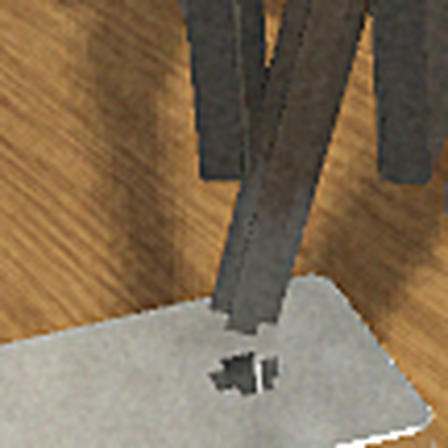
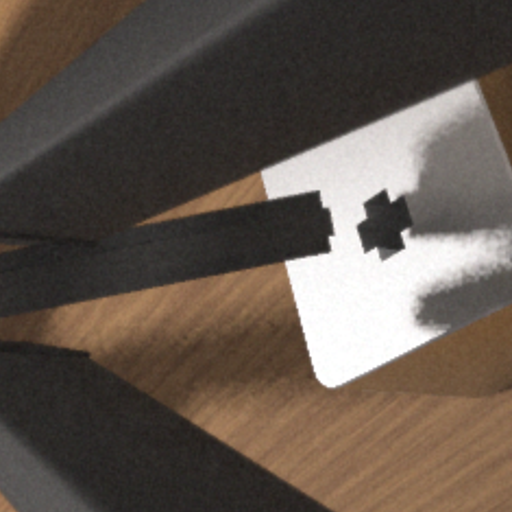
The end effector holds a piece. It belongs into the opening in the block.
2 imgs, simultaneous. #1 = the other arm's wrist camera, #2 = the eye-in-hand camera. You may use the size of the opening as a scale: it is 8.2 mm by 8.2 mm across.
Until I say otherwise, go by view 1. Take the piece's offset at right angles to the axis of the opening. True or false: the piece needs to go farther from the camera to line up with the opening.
True

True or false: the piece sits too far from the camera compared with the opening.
False

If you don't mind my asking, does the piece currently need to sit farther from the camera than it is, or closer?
farther

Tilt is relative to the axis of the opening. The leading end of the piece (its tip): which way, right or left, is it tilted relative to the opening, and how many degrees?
Left, 12°

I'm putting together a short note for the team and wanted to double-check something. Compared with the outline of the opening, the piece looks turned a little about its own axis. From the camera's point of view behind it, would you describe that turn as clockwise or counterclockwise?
Clockwise

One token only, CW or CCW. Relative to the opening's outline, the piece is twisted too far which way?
CW

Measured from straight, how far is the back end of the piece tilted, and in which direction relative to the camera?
25°, toward the camera

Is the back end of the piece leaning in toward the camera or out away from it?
toward
